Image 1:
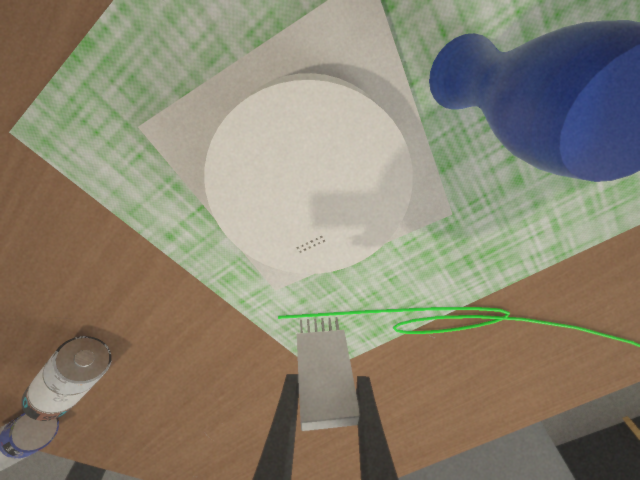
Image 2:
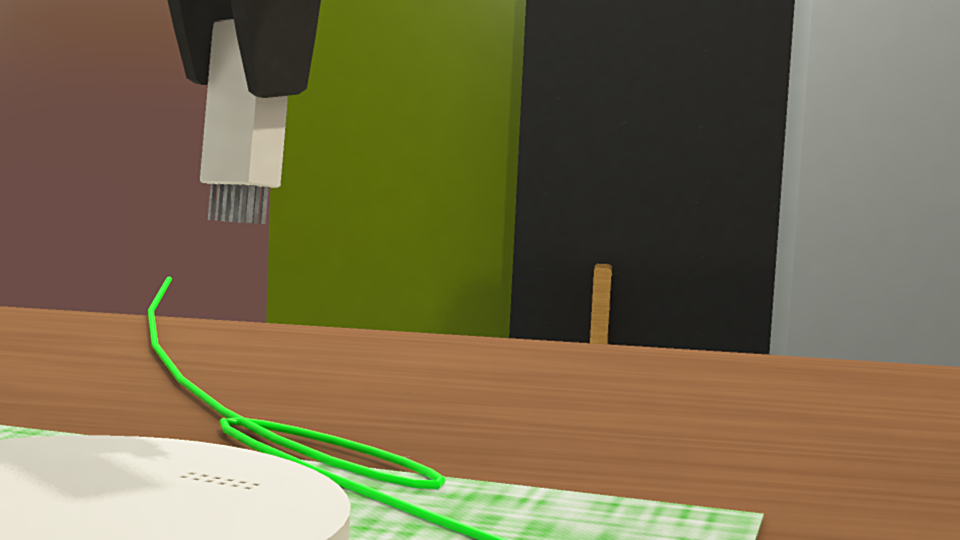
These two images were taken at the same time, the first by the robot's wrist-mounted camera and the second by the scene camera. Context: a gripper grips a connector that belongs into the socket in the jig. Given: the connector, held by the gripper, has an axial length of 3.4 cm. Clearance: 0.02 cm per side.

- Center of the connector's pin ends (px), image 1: (318, 320)
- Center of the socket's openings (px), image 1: (310, 244)
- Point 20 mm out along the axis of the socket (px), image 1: (310, 271)
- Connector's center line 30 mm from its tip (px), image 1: (328, 408)
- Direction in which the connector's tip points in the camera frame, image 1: [-0.10, -0.64, 0.76]
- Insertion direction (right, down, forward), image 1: [-0.02, -0.55, 0.83]
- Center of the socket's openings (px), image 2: (219, 480)
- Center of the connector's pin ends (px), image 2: (236, 222)
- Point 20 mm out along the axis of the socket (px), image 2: (222, 364)
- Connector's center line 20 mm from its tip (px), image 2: (246, 103)
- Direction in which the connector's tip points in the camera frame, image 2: [-0.09, 1.00, 0.00]
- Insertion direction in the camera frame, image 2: [-0.05, 0.99, 0.13]
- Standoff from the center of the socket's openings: 44 mm
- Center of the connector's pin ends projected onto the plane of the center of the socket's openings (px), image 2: (229, 473)
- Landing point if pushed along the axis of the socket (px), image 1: (316, 250)

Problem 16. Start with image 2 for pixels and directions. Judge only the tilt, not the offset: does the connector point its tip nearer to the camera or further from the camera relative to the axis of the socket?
Nearer

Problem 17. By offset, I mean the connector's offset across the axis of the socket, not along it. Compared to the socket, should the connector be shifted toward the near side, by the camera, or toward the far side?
Toward the near side, 4 mm.

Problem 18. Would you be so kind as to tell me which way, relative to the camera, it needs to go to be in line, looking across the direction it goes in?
Toward the camera

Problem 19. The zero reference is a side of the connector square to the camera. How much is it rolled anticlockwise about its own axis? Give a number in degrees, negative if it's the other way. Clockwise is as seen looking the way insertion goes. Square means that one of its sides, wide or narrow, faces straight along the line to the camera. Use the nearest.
30

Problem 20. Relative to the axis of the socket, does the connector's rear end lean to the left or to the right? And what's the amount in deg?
Right, 3°

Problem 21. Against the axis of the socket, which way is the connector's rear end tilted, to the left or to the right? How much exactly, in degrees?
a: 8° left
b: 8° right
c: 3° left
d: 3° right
d

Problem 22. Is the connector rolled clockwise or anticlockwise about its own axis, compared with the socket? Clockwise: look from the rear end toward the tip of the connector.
Clockwise

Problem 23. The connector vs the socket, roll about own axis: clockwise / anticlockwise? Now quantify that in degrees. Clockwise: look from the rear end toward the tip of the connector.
Clockwise, 28°

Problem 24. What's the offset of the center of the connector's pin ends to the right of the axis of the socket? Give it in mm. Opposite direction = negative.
2

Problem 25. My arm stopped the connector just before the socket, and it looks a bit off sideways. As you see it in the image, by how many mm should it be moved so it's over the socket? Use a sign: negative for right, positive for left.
+2 mm

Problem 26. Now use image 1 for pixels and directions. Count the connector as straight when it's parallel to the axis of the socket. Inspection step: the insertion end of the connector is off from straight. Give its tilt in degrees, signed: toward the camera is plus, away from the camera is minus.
6°

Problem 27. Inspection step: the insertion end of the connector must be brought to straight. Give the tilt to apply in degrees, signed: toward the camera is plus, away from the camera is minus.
-6°
